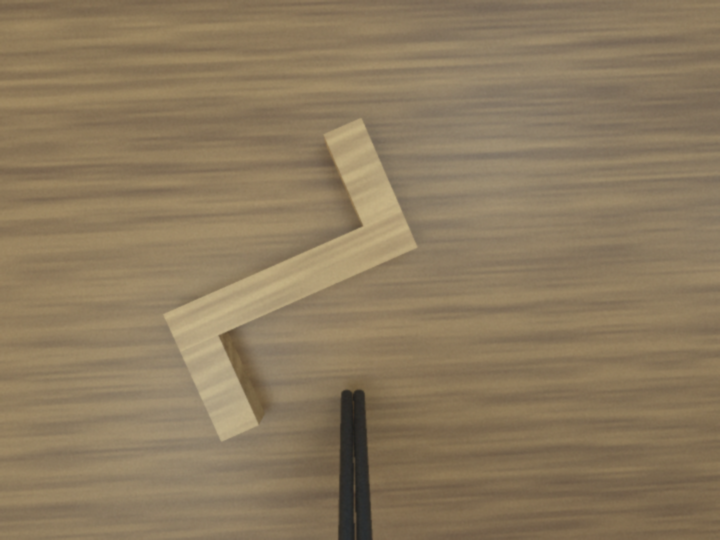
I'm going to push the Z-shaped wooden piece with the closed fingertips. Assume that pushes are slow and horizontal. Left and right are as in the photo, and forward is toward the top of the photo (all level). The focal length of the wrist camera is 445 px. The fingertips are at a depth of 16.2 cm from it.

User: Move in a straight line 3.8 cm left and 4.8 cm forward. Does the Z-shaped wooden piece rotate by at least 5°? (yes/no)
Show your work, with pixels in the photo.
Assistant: The push goes from (353, 409) to (247, 276).
In the photo, it goes mostly up.
The center of mass is at (292, 279).
The push's line passes left of the center of mass.
Pushing up, left of the center of mass, turns it clockwise.
Answer: yes
